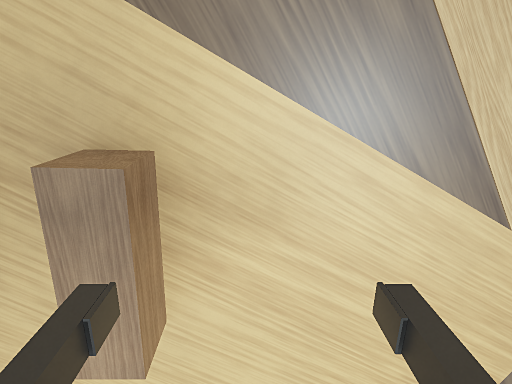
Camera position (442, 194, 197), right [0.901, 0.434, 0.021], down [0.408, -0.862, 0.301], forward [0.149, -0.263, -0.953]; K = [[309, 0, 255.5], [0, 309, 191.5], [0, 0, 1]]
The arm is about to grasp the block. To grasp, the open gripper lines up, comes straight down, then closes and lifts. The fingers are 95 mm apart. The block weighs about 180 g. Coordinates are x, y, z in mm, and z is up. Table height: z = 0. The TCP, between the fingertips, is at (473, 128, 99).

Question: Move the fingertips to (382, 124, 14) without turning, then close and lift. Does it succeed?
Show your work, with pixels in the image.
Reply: Open fingertips: (26, 158) and (187, 159)
Their height above the table: 14 mm
Way in: clear.
The fingers overlap it by 37 mm from their tips.
Width at the pads: 43 mm
Once gripped, the pads press on it head-on.
Weight: about 180 g
Center of mass: (114, 262), 63 mm horizontally from the middle of where it's gripped
The pads can hold that.
Answer: Yes

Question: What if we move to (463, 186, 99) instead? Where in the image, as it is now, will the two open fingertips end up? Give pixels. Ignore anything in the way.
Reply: (147, 144) and (444, 147)

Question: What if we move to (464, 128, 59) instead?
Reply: (134, 239) and (327, 240)
